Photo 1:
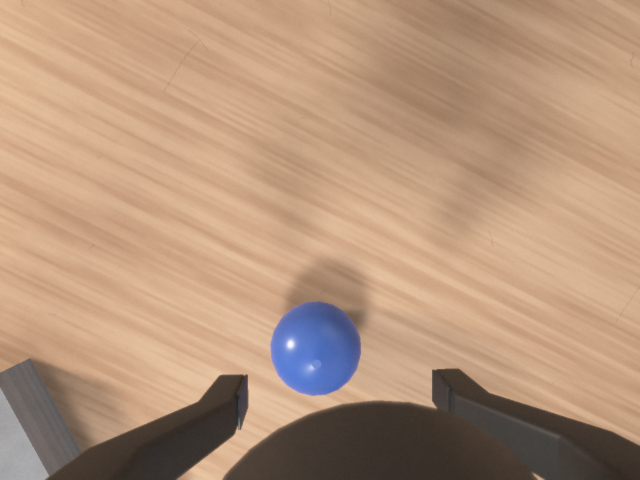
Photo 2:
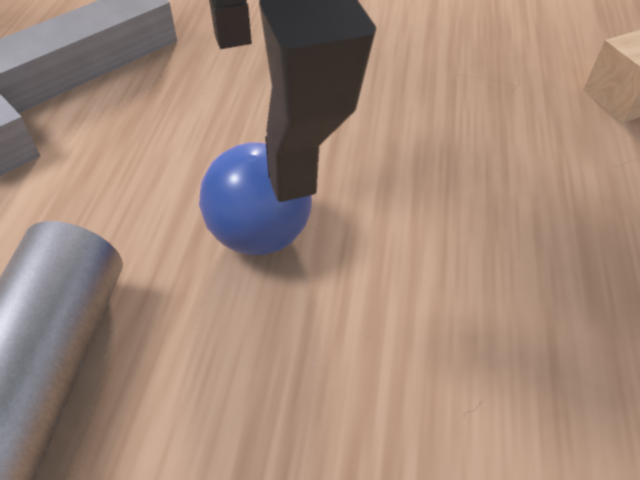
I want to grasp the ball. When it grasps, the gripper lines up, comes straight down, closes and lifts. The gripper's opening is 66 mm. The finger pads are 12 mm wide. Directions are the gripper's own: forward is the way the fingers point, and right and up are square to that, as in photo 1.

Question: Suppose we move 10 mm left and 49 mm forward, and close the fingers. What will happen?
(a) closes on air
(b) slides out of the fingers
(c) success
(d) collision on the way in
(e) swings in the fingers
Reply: c

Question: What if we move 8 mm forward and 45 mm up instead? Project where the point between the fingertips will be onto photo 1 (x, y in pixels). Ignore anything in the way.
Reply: (337, 260)

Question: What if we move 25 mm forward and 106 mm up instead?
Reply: (332, 107)

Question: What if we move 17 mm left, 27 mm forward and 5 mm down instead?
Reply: (295, 373)
